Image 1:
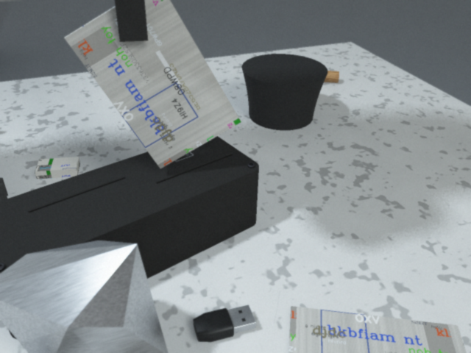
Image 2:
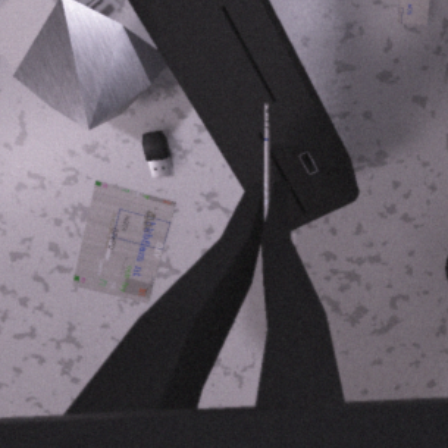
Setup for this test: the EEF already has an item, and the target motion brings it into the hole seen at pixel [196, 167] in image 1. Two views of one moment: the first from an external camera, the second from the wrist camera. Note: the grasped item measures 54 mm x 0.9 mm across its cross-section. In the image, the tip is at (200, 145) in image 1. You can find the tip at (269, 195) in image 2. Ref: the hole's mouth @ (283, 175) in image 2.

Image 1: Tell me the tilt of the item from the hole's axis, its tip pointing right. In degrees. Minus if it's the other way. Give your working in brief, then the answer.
Tip at (200, 145)
50 mm back along its center line: (152, 71)
If it were straight, that would be at (198, 61)
The difference has a component of 47.0 px left
At about 1.94 px/mm, that's 47.0 / 1.94 = 24.2 mm
Its rear end leans asin(24.2 / 50) = 29° that way, so its tip points right
Answer: 29
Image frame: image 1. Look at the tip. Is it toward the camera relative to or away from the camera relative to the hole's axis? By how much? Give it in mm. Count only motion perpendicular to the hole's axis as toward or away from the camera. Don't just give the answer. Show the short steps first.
Image 1: tip at (200, 145), hole at (196, 167)
Image 2: tip at (269, 195), hole at (283, 175)
Let g be the gap along the axis, d the offset away from image 1's camera, and s the offset to the right in image 1
s ≈ 2.8 mm
In image 1 it looks 12.5 mm out along the axis: 0.84 g + 0.54 d = 12.5
In image 2 it looks -5.0 mm across the axis (right is positive): 1.0 d + 0.08 s = -5.0
Solving: g = 18.2 mm, d = -5.2 mm
Answer: Toward, 5.2 mm
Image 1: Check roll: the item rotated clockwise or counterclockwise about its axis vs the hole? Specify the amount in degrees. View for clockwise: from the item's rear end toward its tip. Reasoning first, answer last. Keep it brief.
Across its tip, its midline runs from (162, 167) to (239, 123)
Matched to the hole, that would run from (167, 174) to (232, 118)
So it's rolled about 26° clockwise
Answer: Clockwise, 26°
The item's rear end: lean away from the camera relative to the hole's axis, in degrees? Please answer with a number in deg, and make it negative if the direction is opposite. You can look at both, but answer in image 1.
4
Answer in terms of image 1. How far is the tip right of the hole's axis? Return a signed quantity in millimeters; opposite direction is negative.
2.8
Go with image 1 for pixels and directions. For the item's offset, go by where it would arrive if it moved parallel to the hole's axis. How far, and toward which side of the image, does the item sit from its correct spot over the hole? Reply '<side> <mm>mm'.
right 2.8mm
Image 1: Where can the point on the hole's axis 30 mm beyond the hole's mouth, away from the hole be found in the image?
(195, 123)
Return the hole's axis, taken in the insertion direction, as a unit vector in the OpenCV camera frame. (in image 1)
[-0.02, 0.83, 0.55]
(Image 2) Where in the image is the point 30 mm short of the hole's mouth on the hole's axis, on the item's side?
(278, 203)
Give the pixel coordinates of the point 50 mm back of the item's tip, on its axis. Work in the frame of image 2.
(268, 195)
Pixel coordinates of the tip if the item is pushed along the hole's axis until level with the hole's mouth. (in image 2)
(273, 179)
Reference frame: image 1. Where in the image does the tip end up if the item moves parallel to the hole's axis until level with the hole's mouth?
(201, 172)
